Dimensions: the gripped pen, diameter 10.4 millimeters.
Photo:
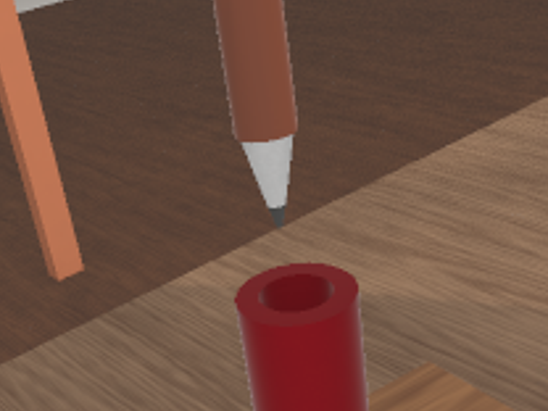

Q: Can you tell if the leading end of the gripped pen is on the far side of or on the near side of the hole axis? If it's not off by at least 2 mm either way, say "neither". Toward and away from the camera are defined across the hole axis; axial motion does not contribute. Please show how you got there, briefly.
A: Bottom at (279, 226), hole at (296, 292)
Gap along the axis ≈ 15.7 mm
Pushed straight in, it lands at (290, 306)
Its miss has a component of 12.7 px to the near side
Scale that way ≈ 2.8 px/mm
Offset = 12.7 / 2.8 = 4.5 mm
So: near side

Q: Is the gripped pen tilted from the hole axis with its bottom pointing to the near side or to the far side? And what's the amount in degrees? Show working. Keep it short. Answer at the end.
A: Bottom at (279, 226)
30 mm back along its center line: (254, 48)
If it were straight, that would be at (256, 51)
The difference has a component of 2.6 px to the far side
At about 1.66 px/mm, that's 2.6 / 1.66 = 1.6 mm
Its top leans asin(1.6 / 30) = 3° that way, so its bottom points to the near side
So: 3° to the near side
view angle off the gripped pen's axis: 68°
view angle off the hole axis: 60°
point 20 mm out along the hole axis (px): (283, 192)
